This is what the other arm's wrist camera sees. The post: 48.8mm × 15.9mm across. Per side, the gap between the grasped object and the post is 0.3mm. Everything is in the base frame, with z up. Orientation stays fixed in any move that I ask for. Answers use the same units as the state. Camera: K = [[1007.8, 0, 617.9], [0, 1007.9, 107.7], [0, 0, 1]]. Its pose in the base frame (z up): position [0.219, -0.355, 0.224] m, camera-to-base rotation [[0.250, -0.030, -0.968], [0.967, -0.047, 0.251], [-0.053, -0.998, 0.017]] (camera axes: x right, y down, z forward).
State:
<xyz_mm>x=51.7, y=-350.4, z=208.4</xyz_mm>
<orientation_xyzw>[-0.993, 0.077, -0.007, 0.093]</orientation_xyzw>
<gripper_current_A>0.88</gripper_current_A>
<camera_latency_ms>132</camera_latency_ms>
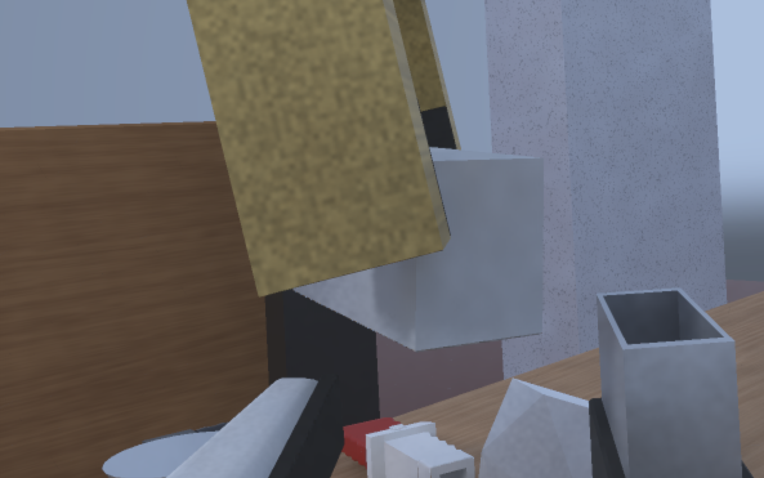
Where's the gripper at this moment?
x=51.7, y=-350.4, z=208.4
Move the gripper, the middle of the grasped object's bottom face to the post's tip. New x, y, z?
x=59.2, y=-310.6, z=205.3
